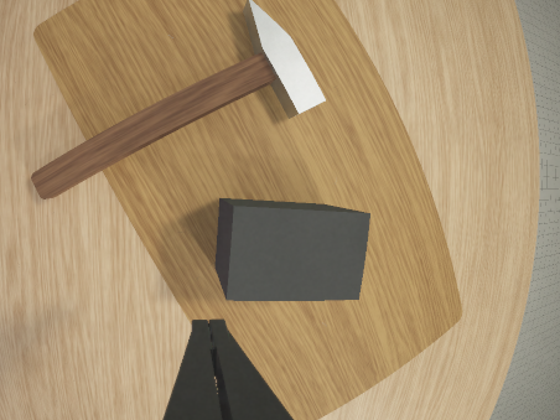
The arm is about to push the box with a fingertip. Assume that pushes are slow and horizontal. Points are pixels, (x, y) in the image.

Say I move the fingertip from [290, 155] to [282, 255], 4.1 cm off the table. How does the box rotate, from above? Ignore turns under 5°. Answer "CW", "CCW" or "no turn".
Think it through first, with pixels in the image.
In the image, it goes mostly down.
The center of mass is at [284, 244].
The push's line passes through the center of mass.
Pushing down, through the center of mass, slides it with almost no turn.
Answer: no turn
